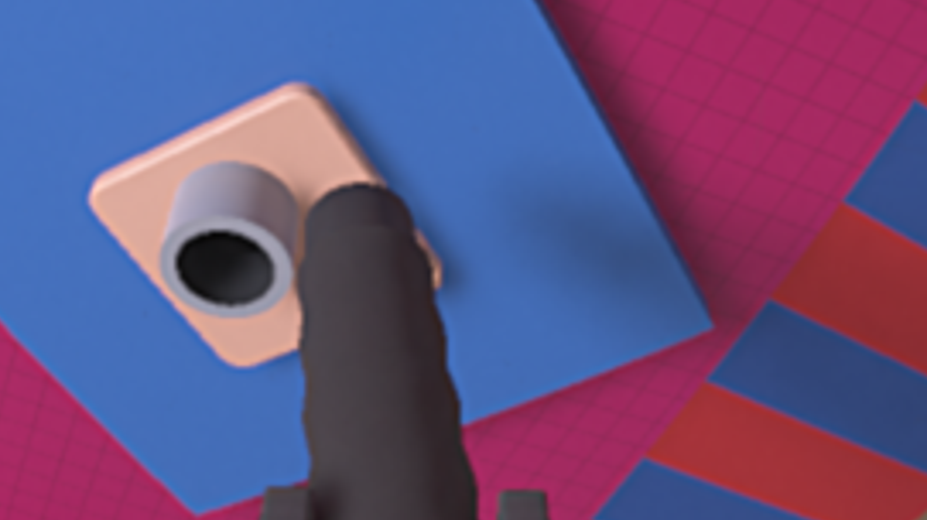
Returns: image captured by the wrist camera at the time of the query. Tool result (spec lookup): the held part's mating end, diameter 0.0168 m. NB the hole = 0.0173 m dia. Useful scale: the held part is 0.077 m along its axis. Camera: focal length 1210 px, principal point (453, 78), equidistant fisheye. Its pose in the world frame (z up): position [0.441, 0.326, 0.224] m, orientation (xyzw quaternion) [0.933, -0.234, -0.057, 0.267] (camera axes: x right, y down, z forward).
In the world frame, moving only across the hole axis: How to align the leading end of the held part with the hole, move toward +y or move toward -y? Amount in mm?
-y, 3.3 mm

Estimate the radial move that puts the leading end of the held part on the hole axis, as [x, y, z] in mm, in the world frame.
[-28.5, -3.3, 0.0]

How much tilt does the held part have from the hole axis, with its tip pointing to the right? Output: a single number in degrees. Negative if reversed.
-6

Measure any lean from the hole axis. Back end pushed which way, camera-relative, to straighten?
Away from the camera.

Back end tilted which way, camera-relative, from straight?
Toward the camera.

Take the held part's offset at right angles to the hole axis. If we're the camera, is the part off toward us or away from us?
toward us

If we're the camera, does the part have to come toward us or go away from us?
away from us

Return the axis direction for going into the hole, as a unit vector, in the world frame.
[0.00, 0.00, -1.00]

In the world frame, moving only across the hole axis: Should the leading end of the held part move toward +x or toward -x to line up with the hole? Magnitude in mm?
-x, 28.5 mm
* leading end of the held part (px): (358, 225)
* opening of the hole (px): (224, 269)
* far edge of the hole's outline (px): (221, 306)
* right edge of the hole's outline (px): (275, 276)
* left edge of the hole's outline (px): (174, 261)
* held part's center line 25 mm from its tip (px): (371, 330)
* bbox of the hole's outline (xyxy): [174, 229, 275, 307]
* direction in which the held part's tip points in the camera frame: [-0.13, -0.47, 0.87]
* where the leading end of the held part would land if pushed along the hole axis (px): (360, 191)
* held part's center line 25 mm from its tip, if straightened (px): (350, 339)
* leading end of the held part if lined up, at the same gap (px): (218, 303)
